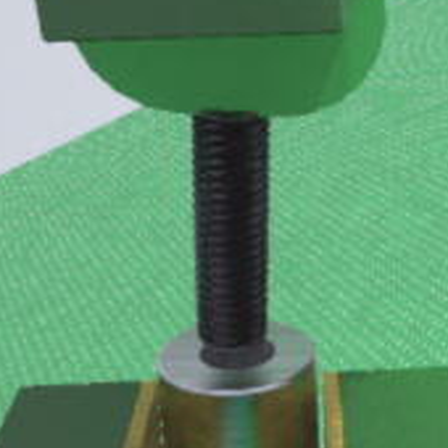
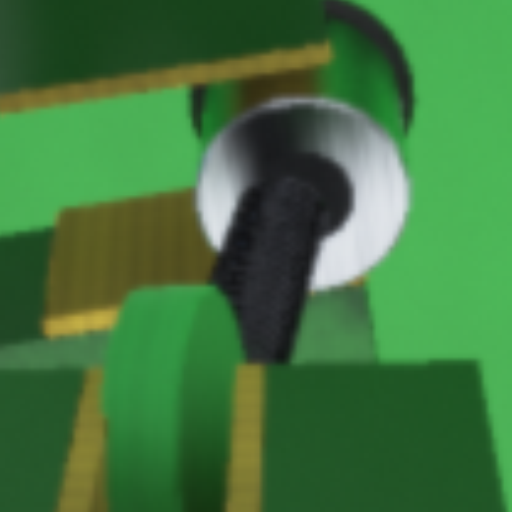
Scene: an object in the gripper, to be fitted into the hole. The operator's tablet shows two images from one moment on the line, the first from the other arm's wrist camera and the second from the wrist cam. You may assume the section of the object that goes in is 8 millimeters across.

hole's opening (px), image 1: (237,352)
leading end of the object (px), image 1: (232,333)
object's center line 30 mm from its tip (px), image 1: (230,86)
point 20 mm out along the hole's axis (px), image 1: (228,187)
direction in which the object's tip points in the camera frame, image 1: [-0.09, 0.85, 0.51]
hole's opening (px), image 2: (303,198)
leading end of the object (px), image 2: (282,214)
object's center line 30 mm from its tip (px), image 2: (214,426)
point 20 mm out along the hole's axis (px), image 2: (304,310)
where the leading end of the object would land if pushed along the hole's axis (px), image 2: (282,198)
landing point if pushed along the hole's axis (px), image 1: (233,359)

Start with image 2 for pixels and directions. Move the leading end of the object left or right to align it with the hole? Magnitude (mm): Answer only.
right, 1.8 mm

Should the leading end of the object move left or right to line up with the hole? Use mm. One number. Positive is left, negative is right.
-1.8

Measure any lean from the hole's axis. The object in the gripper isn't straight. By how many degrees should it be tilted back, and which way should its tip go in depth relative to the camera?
4°, tip away from the camera

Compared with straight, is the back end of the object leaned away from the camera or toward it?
Away from the camera

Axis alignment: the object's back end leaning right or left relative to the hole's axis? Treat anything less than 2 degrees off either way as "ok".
left

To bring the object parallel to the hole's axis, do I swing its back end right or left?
right

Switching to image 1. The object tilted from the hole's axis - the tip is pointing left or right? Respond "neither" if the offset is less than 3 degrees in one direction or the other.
neither

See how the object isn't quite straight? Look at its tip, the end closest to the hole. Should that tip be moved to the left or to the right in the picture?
Right
